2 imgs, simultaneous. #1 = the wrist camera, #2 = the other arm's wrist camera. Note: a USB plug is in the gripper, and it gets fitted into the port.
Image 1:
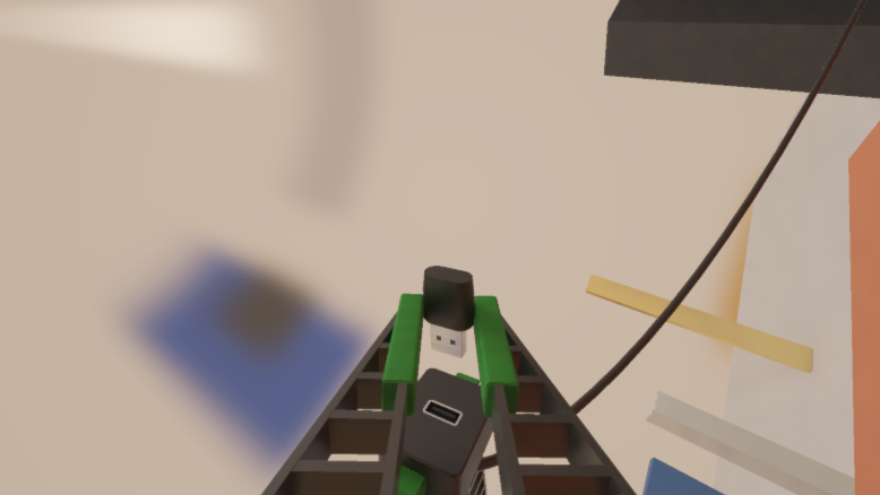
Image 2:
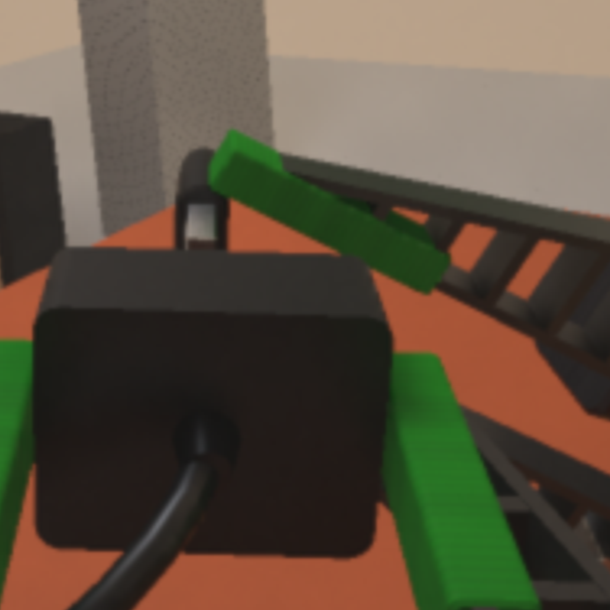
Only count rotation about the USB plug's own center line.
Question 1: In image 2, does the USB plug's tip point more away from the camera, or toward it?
Toward
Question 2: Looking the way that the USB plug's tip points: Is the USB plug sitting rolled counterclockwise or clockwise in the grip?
Clockwise
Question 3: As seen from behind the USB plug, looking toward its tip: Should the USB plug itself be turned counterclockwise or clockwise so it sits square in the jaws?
Counterclockwise
